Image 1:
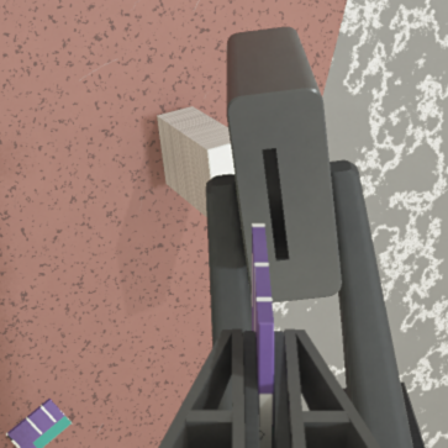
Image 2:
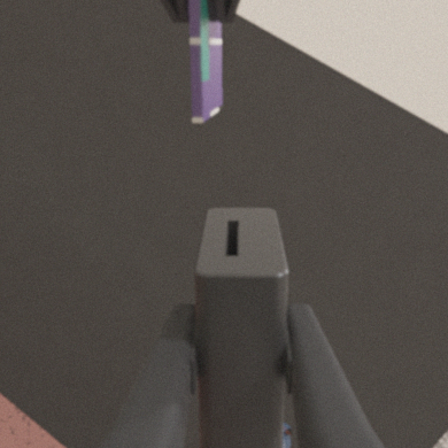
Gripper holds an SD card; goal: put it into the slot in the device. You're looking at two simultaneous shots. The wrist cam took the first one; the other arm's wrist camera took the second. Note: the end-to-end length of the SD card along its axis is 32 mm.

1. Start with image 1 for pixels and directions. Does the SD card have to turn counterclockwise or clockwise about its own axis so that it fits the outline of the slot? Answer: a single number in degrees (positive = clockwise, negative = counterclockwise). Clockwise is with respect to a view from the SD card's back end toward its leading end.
-7
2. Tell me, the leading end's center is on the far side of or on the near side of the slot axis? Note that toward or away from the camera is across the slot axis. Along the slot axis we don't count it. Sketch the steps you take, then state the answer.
Image 1: leading end at (258, 287), slot at (276, 205)
Image 2: leading end at (208, 115), slot at (232, 236)
Let g be the gap along the axis, d the offset away from image 1's camera, and s the offset to the right in image 1
s ≈ -4.9 mm
In image 1 it looks 13.5 mm out along the axis: 0.39 g + 0.92 d + 0.03 s = 13.5
In image 2 it looks 26.2 mm out along the axis: 0.94 g - 0.34 d - 0.01 s = 26.2
Solving: g = 28.8 mm, d = 2.6 mm
Final answer: far side
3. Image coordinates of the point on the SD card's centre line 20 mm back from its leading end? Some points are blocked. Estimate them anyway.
(262, 352)
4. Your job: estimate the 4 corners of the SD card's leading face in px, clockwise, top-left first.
(252, 223), (264, 223), (263, 348), (251, 348)
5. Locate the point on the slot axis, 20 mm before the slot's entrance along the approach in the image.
(281, 249)
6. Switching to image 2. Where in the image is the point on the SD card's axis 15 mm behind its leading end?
(207, 41)
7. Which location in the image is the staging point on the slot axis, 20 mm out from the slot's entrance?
(232, 153)
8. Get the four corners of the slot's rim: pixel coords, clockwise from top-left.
(227, 220), (238, 220), (238, 256), (225, 256)
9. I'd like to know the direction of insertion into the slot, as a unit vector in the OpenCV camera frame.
[0.00, 0.94, 0.33]
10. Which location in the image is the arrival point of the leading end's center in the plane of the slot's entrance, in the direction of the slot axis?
(211, 240)
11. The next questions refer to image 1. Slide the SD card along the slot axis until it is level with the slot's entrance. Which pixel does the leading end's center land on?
(253, 219)
